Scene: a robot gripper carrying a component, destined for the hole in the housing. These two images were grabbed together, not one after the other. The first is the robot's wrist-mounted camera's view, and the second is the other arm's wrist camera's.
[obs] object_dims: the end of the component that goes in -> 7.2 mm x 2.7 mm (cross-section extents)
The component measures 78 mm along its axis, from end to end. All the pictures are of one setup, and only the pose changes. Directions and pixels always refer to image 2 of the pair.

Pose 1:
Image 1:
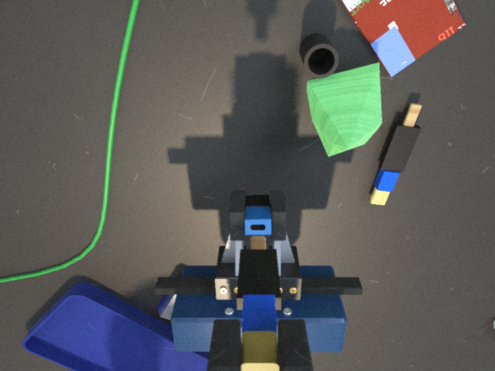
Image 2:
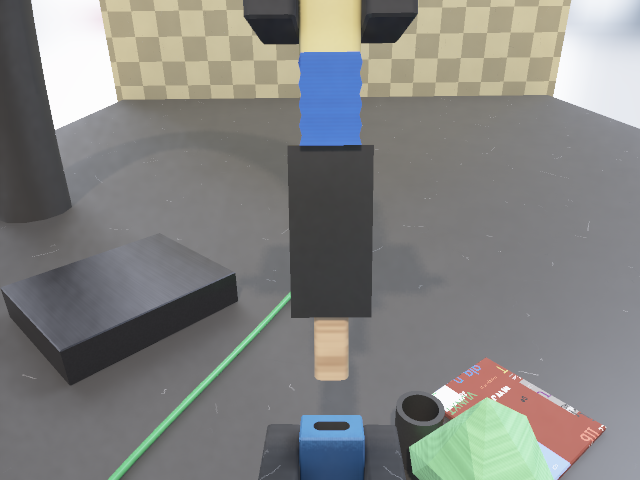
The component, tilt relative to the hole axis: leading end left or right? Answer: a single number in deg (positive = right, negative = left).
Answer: 0

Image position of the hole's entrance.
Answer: [331, 425]

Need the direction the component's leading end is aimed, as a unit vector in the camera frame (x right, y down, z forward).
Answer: [0.01, 0.98, 0.21]

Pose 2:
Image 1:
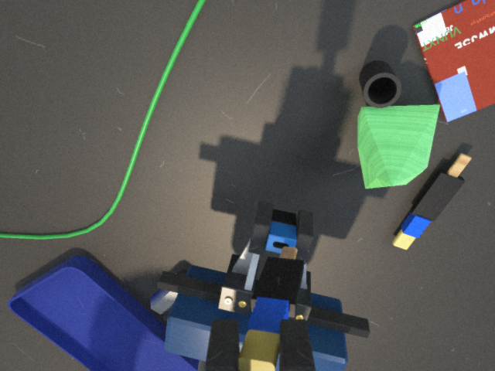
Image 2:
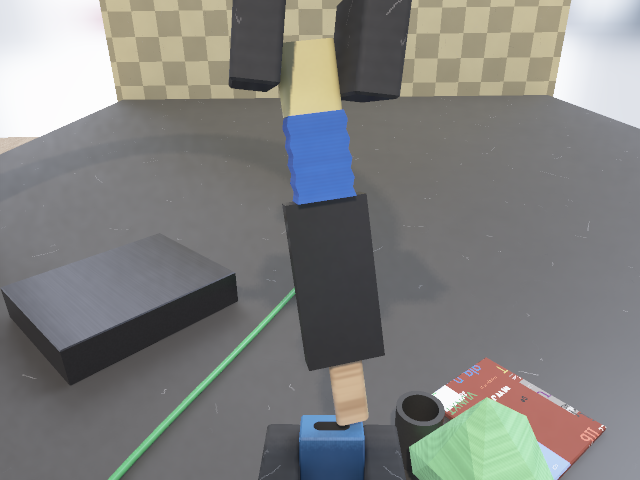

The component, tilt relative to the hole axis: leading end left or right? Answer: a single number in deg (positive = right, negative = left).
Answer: 7

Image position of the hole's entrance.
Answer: [331, 425]

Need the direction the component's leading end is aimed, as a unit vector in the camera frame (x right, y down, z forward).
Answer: [0.13, 0.97, 0.19]
